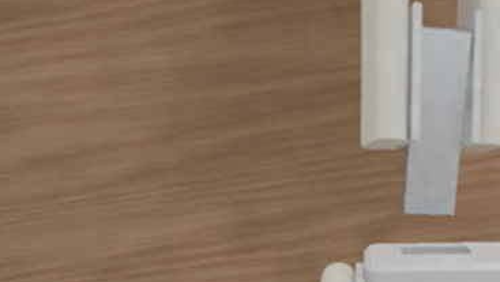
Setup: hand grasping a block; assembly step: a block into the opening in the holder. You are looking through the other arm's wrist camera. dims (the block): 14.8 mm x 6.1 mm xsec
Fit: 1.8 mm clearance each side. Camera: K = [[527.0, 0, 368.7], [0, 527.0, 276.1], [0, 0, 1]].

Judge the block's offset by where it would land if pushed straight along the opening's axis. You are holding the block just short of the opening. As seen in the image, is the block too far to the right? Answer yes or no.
No
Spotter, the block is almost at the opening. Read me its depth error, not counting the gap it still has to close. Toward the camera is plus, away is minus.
-16.5 mm
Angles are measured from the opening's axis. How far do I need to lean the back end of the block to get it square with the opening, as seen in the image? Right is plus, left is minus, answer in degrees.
-4°
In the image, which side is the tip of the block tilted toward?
Left
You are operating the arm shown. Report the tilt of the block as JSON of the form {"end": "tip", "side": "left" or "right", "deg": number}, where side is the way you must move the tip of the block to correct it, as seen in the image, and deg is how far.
{"end": "tip", "side": "right", "deg": 4}
